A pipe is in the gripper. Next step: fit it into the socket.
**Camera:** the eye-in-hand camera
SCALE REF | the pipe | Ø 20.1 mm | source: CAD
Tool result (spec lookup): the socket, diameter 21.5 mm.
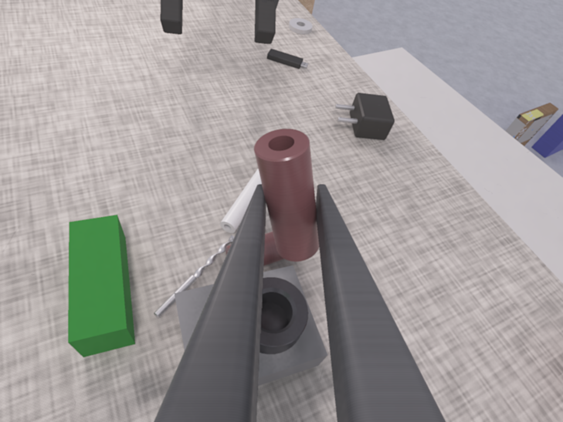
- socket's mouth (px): x=273, y=309
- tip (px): x=297, y=244
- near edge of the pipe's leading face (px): x=291, y=261
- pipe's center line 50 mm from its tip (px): x=283, y=155
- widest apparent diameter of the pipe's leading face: 44 px
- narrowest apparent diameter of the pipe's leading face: 33 px
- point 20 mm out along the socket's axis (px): x=278, y=294
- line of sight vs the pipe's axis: 41 degrees
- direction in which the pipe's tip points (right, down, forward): [0.14, 0.71, 0.69]
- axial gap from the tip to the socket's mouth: 41.8 mm
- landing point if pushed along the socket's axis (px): x=283, y=283
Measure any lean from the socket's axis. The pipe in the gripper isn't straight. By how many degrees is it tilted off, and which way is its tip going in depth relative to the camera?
4°, tip toward the camera
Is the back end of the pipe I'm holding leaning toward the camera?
No.
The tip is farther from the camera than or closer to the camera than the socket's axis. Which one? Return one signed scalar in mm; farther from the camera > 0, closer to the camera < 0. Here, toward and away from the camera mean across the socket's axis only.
16.3
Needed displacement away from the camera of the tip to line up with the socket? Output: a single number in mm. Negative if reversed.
-16.3
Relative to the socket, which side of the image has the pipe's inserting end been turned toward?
Right
